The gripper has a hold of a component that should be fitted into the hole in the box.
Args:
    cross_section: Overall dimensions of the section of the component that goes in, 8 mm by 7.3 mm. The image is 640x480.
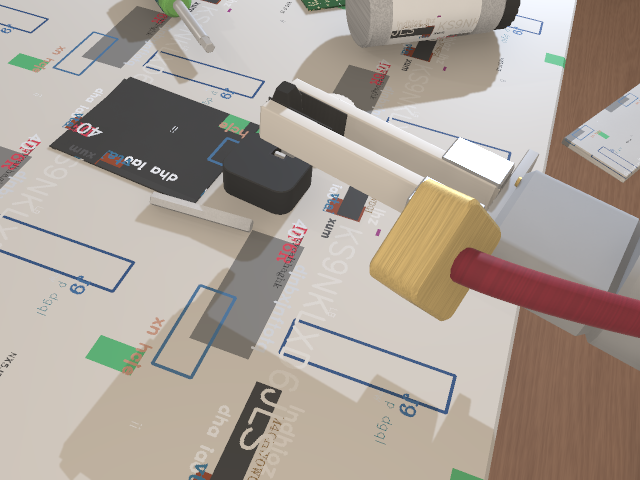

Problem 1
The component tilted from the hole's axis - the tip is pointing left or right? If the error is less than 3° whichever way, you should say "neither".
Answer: Right
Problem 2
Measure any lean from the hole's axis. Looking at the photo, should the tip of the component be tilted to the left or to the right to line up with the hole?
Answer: To the left.
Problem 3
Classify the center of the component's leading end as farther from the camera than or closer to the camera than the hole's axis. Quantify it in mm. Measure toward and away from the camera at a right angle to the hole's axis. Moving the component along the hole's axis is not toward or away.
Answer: 14 mm closer
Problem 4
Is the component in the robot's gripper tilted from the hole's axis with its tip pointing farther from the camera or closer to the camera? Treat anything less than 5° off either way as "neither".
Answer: neither
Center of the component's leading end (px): x=291, y=151
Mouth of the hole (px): x=280, y=152
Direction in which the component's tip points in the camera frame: [0.03, 0.62, 0.78]
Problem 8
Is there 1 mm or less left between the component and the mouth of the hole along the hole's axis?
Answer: No
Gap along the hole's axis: 13 mm
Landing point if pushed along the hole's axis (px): x=290, y=169
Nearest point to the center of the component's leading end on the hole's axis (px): x=281, y=135
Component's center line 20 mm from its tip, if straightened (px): x=293, y=123
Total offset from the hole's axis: 15 mm
